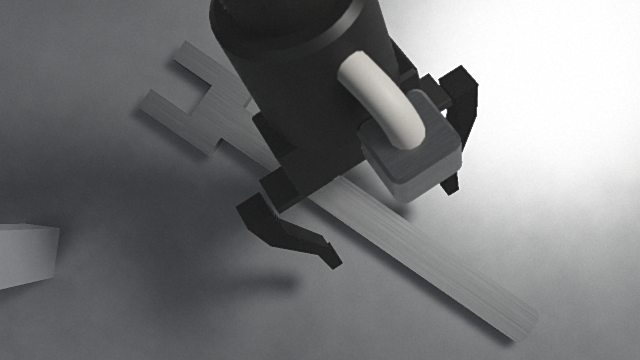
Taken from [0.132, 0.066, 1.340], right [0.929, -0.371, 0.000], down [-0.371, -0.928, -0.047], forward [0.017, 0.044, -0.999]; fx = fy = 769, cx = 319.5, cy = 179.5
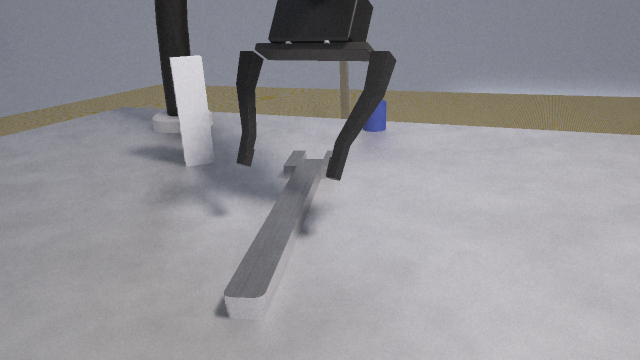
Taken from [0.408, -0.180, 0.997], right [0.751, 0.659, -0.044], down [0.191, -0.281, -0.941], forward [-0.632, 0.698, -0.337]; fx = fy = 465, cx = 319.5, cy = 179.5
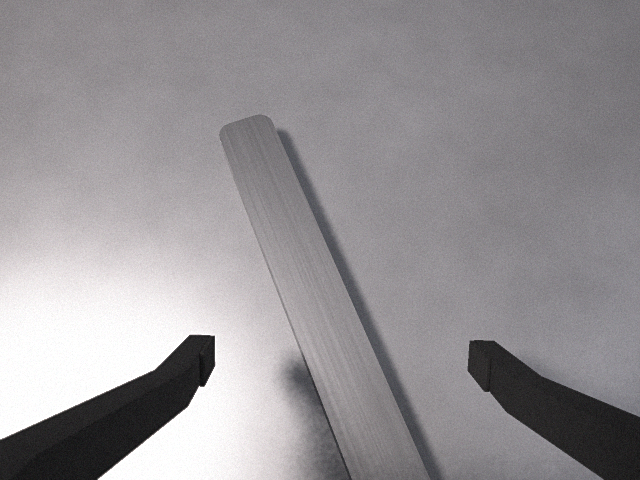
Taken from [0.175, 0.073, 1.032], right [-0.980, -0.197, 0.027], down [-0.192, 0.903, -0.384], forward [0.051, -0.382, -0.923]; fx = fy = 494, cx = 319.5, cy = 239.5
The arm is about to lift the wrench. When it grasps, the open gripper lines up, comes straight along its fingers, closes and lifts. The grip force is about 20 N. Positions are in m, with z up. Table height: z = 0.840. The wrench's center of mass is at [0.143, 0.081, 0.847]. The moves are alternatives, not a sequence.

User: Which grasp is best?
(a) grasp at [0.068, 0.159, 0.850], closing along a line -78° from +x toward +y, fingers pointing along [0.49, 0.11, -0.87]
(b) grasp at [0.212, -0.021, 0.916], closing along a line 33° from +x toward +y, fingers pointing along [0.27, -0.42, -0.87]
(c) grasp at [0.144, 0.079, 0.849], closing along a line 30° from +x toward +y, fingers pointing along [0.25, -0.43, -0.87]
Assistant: (c)

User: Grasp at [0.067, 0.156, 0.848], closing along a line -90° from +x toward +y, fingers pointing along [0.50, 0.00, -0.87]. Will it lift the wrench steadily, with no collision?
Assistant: No

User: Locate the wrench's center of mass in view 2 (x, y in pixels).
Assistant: [295, 200]

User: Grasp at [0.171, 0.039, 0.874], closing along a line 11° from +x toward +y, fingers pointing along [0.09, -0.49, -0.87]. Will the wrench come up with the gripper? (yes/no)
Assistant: no

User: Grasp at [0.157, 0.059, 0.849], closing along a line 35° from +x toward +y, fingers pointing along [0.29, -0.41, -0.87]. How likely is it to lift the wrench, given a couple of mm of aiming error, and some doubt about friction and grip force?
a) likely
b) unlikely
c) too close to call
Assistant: c

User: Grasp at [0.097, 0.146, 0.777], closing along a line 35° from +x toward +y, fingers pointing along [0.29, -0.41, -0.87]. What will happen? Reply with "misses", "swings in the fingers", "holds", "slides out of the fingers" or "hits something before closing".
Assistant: hits something before closing

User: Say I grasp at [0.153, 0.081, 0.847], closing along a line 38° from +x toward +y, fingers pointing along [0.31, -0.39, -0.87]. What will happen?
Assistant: It's held firmly, and lifts cleanly.

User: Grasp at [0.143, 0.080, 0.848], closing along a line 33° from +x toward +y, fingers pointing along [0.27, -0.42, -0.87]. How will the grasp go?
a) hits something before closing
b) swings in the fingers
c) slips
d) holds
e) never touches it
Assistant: d
